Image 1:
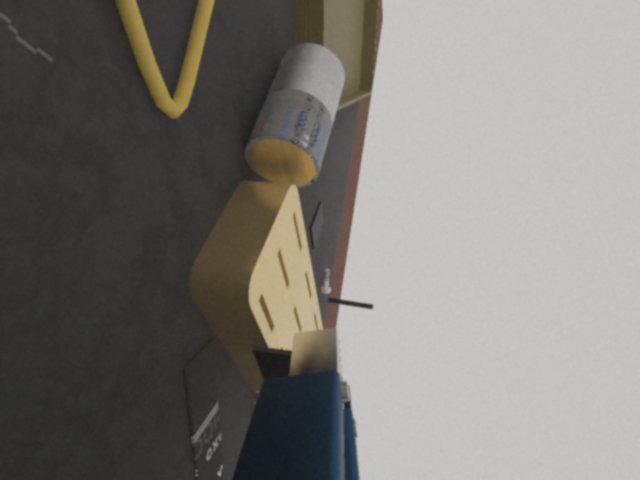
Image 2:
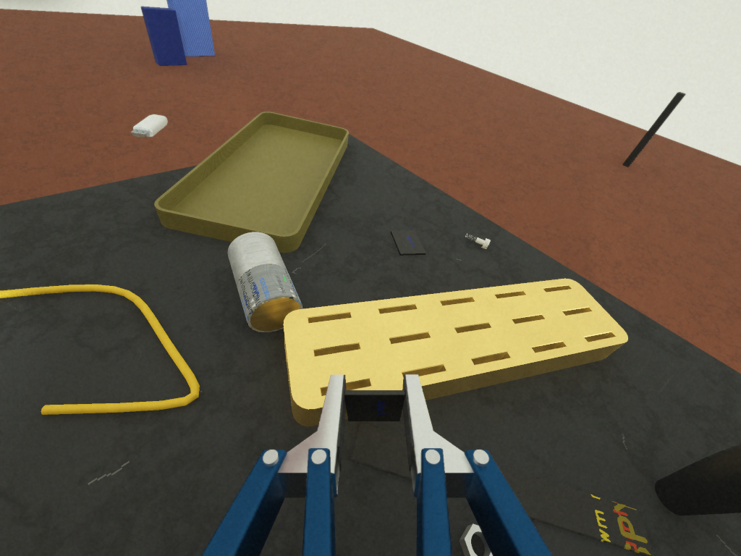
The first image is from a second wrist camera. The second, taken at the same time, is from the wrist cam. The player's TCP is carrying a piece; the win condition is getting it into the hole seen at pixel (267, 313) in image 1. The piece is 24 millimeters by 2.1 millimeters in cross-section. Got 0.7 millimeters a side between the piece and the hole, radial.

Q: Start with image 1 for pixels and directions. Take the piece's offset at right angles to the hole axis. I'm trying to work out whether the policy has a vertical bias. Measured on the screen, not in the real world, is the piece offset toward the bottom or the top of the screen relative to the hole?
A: Bottom

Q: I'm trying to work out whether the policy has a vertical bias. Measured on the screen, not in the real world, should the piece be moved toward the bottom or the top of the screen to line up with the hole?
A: Top

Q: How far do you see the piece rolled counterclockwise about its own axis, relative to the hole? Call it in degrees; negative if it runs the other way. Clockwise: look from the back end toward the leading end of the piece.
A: -16

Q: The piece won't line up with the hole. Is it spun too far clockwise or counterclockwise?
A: It's spun 16° too far clockwise.

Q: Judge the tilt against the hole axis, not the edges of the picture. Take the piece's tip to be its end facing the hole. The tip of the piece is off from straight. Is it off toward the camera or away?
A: away
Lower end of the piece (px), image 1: (261, 369)
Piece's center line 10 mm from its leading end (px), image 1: (285, 373)
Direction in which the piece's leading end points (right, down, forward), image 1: [-0.94, -0.01, 0.35]
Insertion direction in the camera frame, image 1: [-0.97, -0.12, 0.22]
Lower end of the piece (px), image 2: (374, 419)
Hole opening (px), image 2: (346, 386)
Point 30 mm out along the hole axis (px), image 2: (353, 355)
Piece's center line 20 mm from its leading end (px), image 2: (374, 403)
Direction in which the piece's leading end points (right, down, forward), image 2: [0.00, 0.66, 0.75]
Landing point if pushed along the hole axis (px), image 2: (373, 420)
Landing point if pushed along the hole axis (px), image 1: (256, 368)

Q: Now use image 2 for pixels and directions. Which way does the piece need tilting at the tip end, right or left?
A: Left

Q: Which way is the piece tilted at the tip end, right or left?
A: Right
